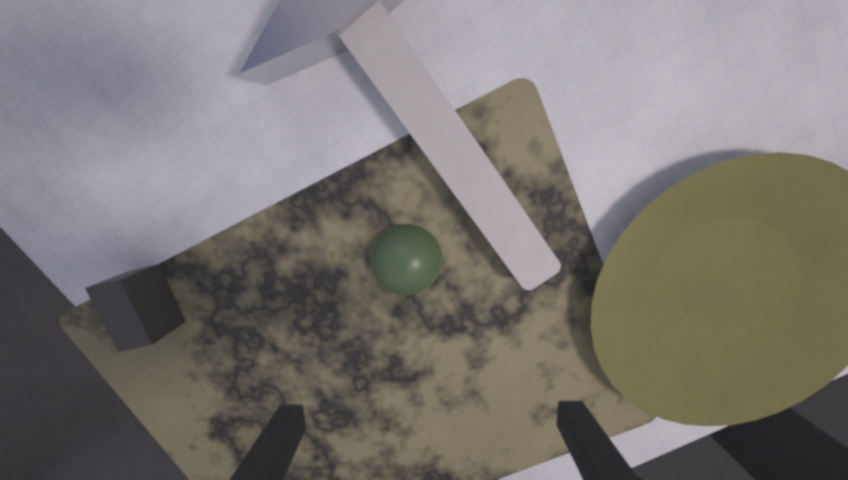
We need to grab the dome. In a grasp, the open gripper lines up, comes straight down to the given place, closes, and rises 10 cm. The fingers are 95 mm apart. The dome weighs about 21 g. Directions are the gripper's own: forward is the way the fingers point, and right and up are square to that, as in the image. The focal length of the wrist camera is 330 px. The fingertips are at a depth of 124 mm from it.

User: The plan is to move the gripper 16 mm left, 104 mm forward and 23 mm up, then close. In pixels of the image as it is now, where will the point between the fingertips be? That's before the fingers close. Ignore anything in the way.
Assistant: (403, 267)

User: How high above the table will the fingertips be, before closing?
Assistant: 17 mm

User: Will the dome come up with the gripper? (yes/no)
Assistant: no
